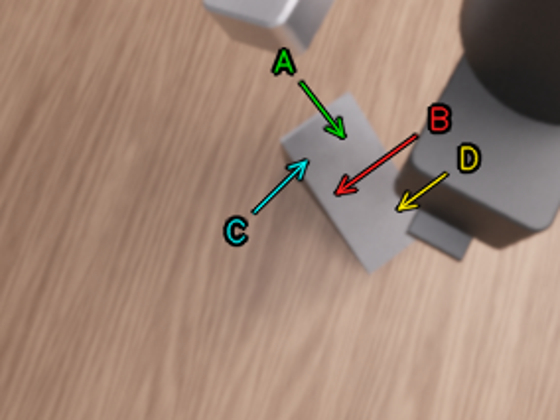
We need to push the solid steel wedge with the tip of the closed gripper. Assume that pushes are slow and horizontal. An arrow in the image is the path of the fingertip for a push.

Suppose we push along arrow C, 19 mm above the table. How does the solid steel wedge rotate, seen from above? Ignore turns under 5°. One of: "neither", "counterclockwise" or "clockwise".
clockwise
